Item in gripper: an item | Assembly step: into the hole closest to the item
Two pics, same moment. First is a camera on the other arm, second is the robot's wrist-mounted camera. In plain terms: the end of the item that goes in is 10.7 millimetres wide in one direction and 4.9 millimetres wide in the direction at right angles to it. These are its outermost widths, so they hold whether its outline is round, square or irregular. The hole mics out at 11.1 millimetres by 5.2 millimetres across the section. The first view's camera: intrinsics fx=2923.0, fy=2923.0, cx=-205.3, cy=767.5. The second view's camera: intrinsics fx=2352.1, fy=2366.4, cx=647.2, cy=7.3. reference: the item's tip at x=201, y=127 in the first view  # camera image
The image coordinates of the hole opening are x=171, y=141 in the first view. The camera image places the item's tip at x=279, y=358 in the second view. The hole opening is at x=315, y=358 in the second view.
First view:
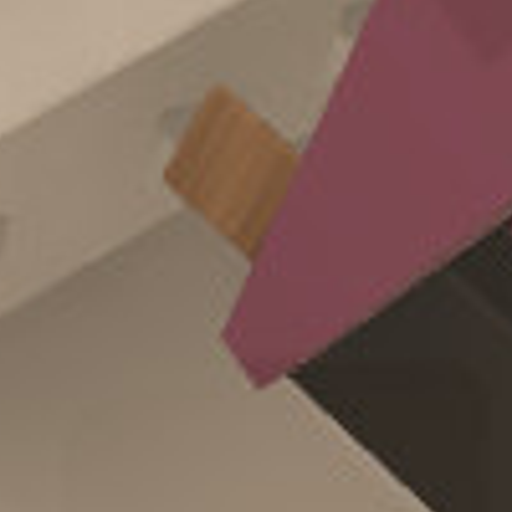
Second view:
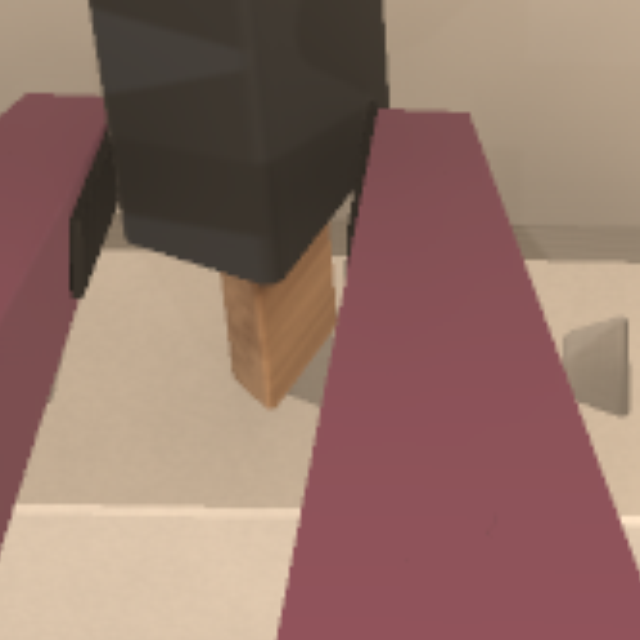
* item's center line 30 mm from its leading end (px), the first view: x=439, y=343
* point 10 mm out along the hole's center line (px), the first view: x=245, y=213
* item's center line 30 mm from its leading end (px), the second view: x=247, y=54
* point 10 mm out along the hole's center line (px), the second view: x=311, y=265
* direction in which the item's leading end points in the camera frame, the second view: [-0.02, 0.80, 0.59]
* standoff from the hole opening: 0.8 mm
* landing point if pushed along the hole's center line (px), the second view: x=280, y=365
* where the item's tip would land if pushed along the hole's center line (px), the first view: x=195, y=122
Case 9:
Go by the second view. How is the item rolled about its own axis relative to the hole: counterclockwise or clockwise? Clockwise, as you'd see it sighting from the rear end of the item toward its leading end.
clockwise
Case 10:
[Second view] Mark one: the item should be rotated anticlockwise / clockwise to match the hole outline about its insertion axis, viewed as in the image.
anticlockwise
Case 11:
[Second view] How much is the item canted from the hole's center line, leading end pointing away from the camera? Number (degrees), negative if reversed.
-0.7
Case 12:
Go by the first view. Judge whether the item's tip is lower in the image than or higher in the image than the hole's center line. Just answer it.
higher
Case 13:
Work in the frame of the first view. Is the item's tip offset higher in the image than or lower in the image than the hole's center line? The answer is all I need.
higher
